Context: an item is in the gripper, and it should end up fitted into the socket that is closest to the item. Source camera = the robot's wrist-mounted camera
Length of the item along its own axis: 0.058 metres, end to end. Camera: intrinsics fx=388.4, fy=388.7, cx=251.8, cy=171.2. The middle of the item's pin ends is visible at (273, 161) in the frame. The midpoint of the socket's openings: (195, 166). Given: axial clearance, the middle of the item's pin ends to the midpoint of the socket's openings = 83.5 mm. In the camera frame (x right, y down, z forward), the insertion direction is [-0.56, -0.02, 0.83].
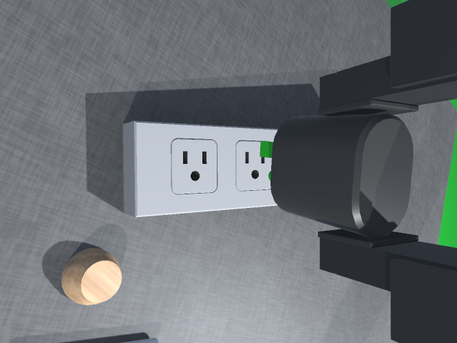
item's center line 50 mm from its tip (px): (367, 174)
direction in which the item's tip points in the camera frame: [-0.54, -0.10, 0.84]
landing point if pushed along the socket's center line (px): (188, 162)
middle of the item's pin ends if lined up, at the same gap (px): (281, 167)
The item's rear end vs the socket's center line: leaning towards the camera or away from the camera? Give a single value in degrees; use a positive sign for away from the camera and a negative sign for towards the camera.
-1.3
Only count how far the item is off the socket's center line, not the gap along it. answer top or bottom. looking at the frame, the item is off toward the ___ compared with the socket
top
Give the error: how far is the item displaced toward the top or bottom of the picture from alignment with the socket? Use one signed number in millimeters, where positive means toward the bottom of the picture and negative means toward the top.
-2.4 mm
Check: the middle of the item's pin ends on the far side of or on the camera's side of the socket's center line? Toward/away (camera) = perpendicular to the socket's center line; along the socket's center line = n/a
camera's side
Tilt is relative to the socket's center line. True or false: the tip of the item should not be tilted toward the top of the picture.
True
